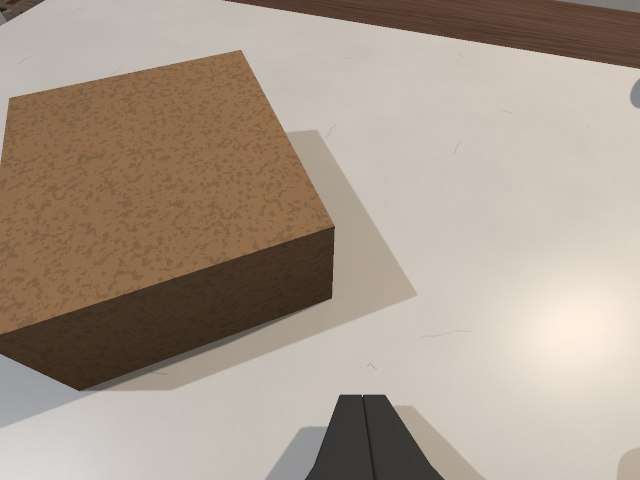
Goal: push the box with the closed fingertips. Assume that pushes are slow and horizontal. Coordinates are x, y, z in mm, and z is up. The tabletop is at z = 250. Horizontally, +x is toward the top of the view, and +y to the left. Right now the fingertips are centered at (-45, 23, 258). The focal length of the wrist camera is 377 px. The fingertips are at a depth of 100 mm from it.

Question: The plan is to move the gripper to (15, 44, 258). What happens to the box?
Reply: It slides, and turns counterclockwise by about 15° (seen from above).

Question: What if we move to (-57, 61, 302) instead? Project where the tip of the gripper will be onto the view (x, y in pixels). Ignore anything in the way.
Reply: (139, 433)
